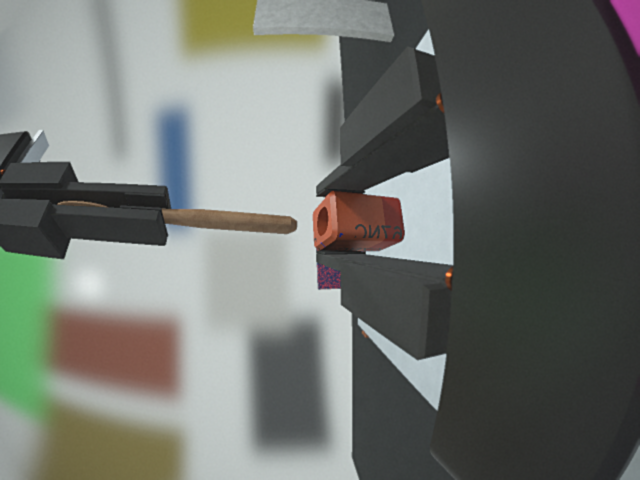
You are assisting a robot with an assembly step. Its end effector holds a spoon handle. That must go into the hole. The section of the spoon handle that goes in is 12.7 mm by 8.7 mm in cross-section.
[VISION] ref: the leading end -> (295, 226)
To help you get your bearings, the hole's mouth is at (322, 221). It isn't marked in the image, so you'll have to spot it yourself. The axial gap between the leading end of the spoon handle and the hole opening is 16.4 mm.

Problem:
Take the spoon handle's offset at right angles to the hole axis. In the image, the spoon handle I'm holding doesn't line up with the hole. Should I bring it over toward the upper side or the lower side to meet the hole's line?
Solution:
upper
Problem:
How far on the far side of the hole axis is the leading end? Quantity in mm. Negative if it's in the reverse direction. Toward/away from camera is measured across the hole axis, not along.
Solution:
-4.5
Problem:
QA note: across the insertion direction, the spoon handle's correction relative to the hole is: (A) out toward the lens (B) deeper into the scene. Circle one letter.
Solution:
B
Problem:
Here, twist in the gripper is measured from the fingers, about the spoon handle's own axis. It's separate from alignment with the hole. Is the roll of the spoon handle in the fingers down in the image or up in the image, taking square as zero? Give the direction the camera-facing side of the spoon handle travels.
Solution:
down
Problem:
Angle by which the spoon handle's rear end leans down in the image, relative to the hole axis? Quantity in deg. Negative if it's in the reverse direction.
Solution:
-2
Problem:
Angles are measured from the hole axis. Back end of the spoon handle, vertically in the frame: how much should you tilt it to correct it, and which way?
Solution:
2°, down
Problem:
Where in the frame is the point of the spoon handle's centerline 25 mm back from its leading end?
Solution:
(249, 222)
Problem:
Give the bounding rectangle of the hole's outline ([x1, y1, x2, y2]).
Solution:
[317, 206, 328, 236]
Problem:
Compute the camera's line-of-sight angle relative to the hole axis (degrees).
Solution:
71
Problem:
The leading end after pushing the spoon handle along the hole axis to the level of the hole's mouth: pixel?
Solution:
(324, 227)
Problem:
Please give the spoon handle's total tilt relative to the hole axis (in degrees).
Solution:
2
